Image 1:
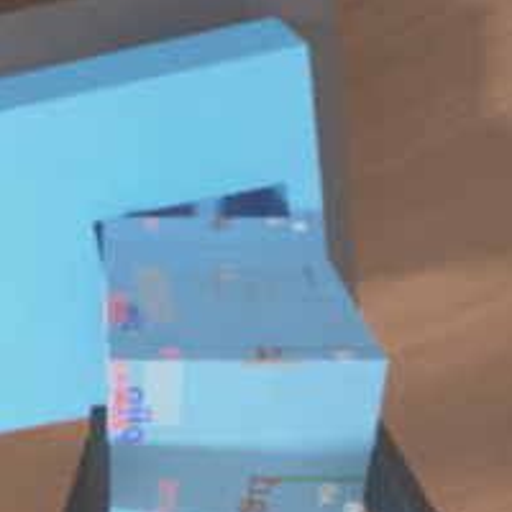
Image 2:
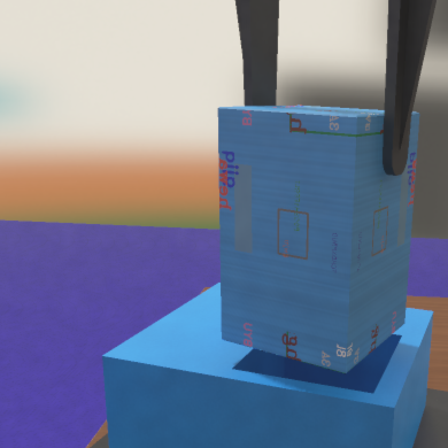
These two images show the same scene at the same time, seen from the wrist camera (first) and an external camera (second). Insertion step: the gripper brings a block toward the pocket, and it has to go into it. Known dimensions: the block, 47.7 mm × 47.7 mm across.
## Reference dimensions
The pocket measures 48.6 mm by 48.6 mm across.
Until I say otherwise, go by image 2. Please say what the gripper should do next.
Turn the block 12° counterclockwise, as seen from its rear end. Move the block 2 mm right. Then push it straight in.

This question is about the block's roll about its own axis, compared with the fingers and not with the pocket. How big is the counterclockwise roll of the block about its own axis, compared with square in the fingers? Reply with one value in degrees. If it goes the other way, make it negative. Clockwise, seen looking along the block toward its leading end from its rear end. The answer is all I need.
0

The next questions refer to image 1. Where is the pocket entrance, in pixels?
(202, 291)

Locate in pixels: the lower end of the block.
(197, 307)

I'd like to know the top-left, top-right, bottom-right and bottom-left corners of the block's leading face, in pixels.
(104, 217), (302, 216), (282, 390), (102, 389)

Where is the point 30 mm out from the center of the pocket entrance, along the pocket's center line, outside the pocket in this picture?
(215, 341)

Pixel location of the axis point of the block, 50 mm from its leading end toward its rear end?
(220, 404)

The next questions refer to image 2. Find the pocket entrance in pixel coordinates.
(323, 350)

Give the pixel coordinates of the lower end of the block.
(317, 332)

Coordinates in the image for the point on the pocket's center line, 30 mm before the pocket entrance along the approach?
(326, 271)

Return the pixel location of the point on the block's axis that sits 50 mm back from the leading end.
(321, 193)

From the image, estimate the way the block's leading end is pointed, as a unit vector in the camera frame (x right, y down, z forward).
[-0.04, 0.96, 0.27]

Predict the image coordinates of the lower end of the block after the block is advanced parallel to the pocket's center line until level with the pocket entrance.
(316, 351)

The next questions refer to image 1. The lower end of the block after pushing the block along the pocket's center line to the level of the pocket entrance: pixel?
(194, 296)

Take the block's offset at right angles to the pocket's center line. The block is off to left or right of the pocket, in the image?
Left

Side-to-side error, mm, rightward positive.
-2 mm

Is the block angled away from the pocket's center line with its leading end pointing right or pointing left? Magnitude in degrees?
0°

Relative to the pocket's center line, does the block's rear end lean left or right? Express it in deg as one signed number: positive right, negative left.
0
